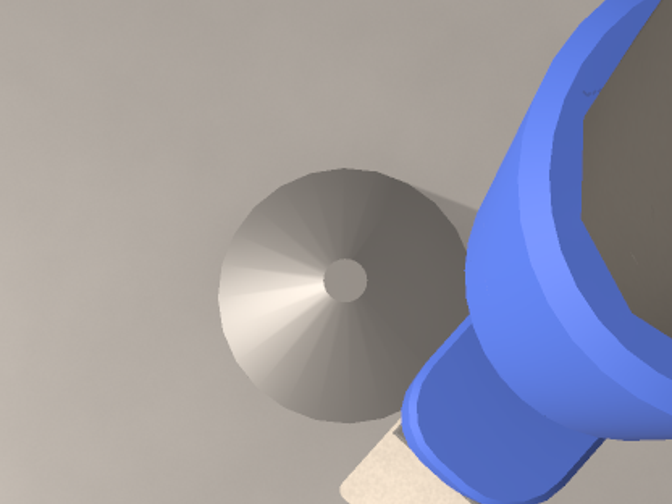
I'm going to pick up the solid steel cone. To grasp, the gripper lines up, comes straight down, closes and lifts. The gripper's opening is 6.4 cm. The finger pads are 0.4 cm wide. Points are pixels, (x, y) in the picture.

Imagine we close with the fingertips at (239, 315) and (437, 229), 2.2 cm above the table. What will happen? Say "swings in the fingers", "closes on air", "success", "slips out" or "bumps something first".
slips out
